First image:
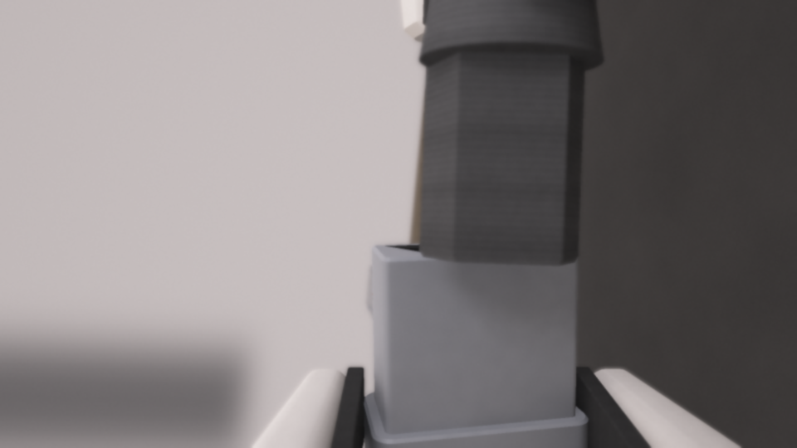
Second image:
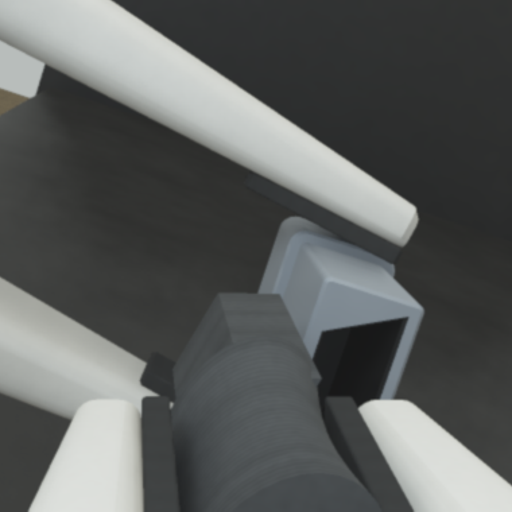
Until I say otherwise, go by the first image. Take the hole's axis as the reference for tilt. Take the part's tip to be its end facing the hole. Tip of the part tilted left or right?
Left
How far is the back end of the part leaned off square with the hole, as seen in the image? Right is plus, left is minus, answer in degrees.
2°
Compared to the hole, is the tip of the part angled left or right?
Left.
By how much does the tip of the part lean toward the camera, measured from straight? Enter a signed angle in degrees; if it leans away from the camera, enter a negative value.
6°
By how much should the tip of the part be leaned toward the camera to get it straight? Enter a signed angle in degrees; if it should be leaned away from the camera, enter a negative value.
-6°
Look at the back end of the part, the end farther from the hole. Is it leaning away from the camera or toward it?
Away
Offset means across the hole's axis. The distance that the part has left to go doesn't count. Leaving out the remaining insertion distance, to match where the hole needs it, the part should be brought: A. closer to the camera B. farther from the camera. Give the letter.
B
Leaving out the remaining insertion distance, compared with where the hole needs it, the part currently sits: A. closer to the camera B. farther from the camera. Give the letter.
A
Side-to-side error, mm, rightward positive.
3.5 mm
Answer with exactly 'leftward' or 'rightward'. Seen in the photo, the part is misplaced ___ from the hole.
rightward
